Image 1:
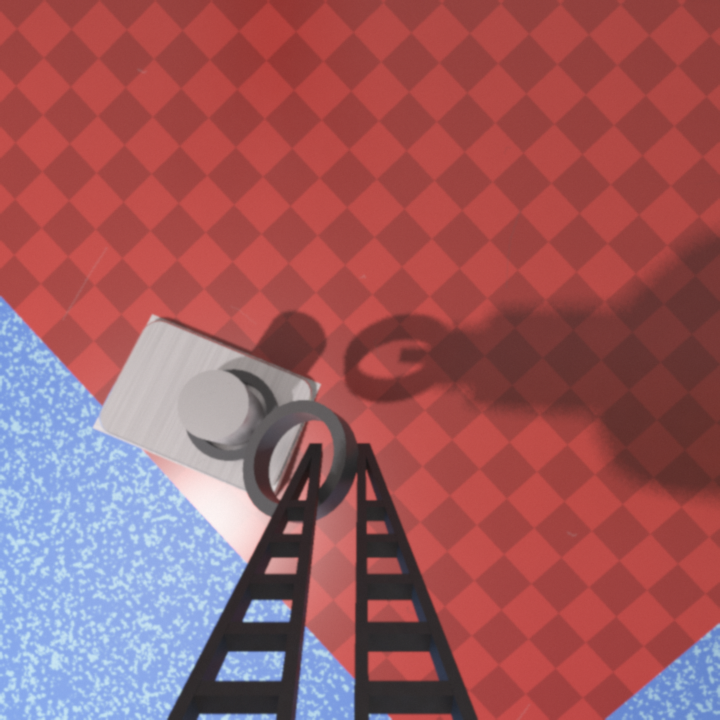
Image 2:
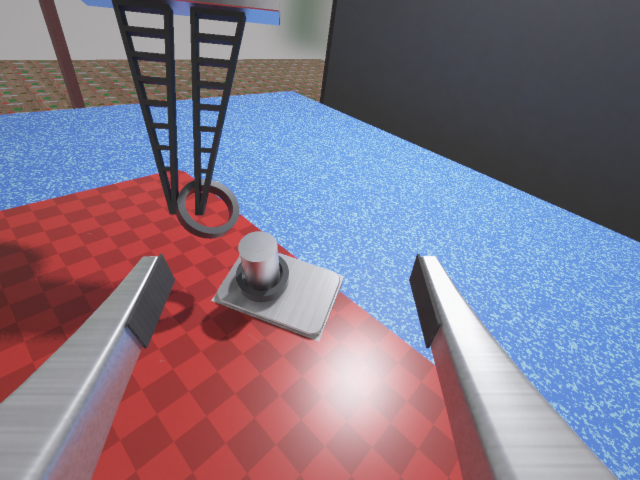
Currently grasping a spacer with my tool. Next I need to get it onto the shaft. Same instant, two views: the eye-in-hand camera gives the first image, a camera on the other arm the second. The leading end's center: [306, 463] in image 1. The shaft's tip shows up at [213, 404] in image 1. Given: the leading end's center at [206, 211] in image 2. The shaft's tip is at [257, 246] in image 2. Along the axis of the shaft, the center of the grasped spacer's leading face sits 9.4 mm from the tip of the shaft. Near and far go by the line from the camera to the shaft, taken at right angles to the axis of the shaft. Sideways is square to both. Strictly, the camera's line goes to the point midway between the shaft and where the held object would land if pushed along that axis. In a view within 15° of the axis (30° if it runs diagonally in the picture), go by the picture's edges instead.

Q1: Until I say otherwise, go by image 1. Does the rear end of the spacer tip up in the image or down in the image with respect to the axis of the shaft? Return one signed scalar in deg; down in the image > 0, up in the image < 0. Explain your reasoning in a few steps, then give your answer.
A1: Leading end at [306, 463]
10 mm back along its center line: [289, 455]
If it were straight, that would be at [305, 463]
The difference has a component of 7.4 px up in the image
At about 3.45 px/mm, that's 7.4 / 3.45 = 2.1 mm
Its rear end leans asin(2.1 / 10) = 12° that way, so its leading end points down in the image
Final answer: -12

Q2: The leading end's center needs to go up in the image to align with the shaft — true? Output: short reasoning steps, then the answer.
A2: Leading end at [306, 463], shaft at [213, 404]
Gap along the axis ≈ 9.4 mm
Pushed straight on, it lands at [308, 463]
Its miss has a component of 59.3 px down in the image
Scale that way ≈ 3.03 px/mm
Offset = 59.3 / 3.03 = 19.6 mm
Final answer: yes

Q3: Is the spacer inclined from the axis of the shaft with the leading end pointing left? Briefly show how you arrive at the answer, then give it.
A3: Leading end at [306, 463]
10 mm back along its center line: [289, 455]
If it were straight, that would be at [305, 463]
The difference has a component of 16.2 px left
At about 3.41 px/mm, that's 16.2 / 3.41 = 4.8 mm
Its rear end leans asin(4.8 / 10) = 29° that way, so its leading end points right
Final answer: no

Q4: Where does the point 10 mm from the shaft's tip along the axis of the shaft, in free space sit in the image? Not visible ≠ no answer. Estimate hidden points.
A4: [206, 400]

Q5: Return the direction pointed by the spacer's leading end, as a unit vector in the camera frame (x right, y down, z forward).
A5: [0.43, 0.39, 0.82]

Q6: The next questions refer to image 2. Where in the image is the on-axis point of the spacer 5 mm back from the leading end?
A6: [208, 208]

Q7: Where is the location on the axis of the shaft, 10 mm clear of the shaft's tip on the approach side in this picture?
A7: [256, 235]

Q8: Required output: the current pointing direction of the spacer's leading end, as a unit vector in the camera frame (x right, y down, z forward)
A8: [-0.52, 0.35, 0.77]

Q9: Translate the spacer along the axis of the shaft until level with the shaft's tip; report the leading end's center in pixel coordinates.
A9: [210, 221]

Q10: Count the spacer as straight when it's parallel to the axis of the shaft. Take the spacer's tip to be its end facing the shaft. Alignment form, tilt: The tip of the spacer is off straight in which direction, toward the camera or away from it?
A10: The tip is off straight by 22° away from the camera.

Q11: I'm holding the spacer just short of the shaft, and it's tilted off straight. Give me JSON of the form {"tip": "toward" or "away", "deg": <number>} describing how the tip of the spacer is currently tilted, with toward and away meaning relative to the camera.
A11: {"tip": "away", "deg": 22}
